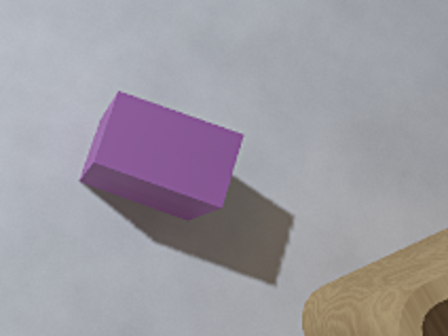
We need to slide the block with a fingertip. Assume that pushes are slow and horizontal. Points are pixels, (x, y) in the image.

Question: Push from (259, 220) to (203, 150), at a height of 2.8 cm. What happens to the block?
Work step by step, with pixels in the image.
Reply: In the image, it goes mostly up.
The center of mass is at (155, 159).
The push's line passes right of the center of mass.
Pushing up, right of the center of mass, turns it counterclockwise.
Answer: It slides, and turns counterclockwise by about 30° (seen from above).
